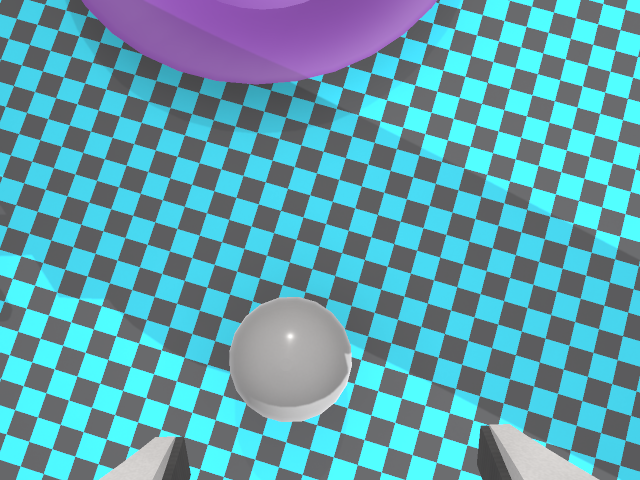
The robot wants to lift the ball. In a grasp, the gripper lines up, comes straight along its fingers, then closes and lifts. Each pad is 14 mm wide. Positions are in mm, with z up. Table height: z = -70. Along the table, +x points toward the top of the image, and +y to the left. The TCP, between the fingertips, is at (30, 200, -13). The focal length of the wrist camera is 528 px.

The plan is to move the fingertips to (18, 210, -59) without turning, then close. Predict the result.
The fingers miss it, and close on air.
